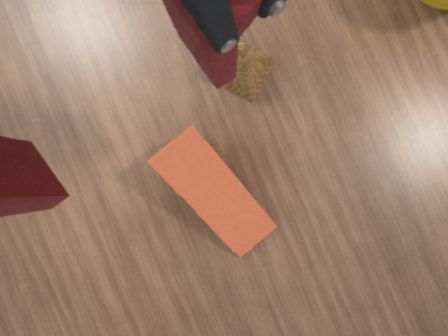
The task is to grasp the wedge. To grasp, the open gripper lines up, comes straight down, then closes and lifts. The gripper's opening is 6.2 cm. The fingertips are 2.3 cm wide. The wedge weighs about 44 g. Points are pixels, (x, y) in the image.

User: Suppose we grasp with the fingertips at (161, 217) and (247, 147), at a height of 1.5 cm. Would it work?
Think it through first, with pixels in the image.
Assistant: Way in: clear.
The fingers overlap it by 2.3 cm from their tips.
Width at the pads: 2.8 cm
Once gripped, the pads press on it head-on.
Weight: about 44 g
Center of mass: (207, 182), 0.2 cm horizontally from the middle of where it's gripped
The pads can hold that.
Answer: Yes.
